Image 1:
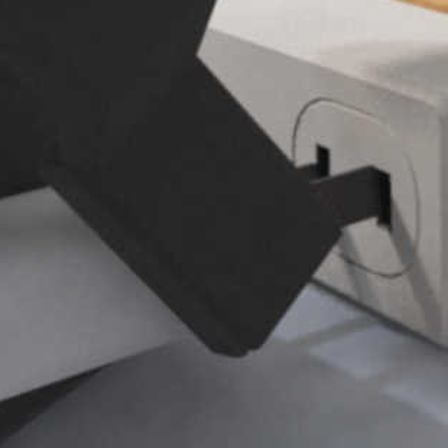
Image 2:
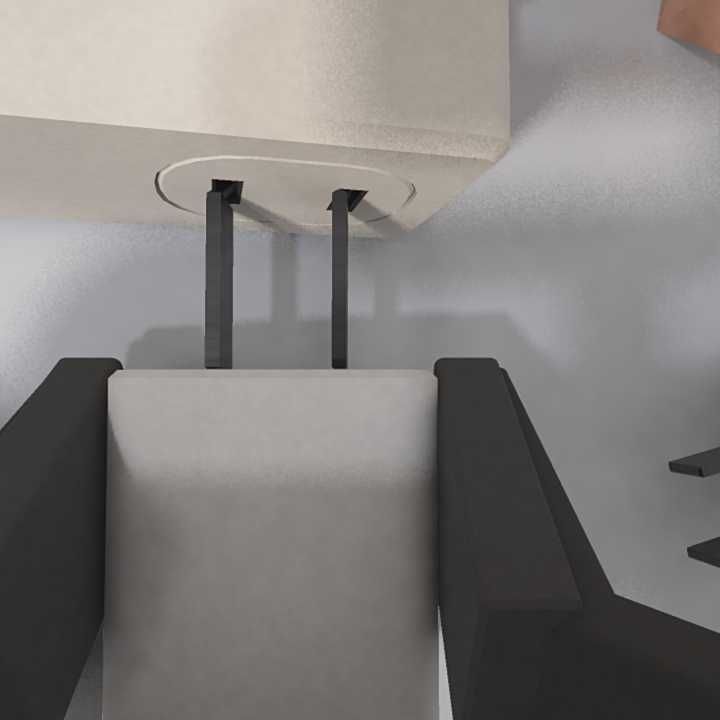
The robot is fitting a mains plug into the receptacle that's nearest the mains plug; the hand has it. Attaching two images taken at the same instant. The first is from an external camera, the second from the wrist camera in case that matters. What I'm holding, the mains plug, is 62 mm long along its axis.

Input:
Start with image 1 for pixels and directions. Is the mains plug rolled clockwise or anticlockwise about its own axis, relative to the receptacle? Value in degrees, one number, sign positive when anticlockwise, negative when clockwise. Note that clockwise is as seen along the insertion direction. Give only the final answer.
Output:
+14

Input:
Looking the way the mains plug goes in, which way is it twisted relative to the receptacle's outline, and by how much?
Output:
Counterclockwise, 14°

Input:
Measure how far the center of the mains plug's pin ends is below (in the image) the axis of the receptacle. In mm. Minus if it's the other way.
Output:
-0.2

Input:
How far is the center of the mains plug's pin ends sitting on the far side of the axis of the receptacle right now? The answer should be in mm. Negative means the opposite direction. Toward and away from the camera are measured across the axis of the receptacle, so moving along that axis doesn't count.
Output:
+0.8

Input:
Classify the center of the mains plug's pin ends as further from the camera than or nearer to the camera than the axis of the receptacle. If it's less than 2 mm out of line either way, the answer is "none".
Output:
none

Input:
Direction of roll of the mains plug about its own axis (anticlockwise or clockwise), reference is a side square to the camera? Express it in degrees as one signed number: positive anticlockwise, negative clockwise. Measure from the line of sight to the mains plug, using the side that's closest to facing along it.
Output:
-12

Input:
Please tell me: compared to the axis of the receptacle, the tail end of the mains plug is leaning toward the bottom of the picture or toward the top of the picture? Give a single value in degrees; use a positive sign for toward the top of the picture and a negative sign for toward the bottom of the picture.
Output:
0
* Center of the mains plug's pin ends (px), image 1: x=348, y=187
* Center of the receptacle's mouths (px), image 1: x=352, y=187
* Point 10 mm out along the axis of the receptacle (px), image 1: x=289, y=205
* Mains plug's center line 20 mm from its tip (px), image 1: x=217, y=226
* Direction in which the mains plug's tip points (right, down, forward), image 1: [0.78, -0.14, 0.61]
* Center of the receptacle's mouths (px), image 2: x=287, y=196
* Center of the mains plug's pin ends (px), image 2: x=280, y=198
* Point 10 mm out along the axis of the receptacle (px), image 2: x=287, y=290
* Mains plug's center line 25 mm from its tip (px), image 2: x=279, y=434
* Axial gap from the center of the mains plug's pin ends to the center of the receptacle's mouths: 0.2 mm
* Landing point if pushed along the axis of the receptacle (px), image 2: x=280, y=196
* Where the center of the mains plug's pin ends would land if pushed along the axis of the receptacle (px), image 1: x=349, y=186
